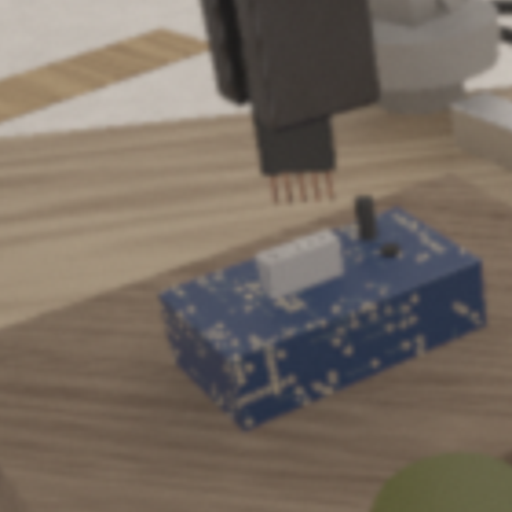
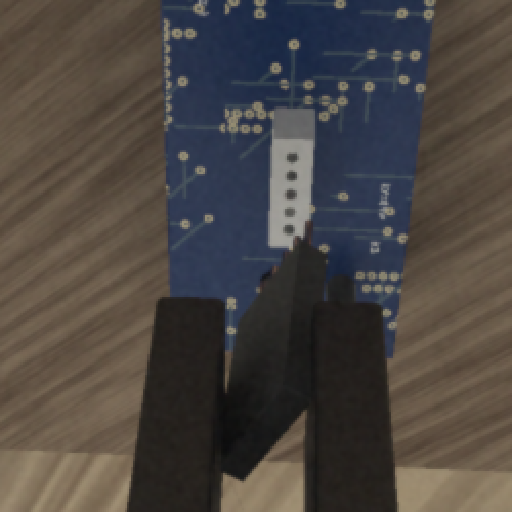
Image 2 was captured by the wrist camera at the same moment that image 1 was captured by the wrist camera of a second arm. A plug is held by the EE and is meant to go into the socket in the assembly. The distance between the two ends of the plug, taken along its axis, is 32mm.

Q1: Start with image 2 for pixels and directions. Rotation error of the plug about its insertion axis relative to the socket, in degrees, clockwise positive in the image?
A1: +29
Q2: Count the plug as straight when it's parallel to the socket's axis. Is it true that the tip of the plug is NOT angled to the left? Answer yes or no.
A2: yes
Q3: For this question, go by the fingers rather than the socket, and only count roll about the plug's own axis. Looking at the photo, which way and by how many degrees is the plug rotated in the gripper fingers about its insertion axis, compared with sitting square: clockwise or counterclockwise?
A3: clockwise, 29°
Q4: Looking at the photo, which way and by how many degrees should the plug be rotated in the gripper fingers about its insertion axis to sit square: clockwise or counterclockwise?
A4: counterclockwise, 29°
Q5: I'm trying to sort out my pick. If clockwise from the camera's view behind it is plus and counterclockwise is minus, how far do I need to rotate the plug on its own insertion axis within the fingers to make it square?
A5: -29°
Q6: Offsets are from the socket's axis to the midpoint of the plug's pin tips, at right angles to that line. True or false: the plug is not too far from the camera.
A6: False
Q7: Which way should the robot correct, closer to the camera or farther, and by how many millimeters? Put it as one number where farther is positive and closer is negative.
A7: -3 mm
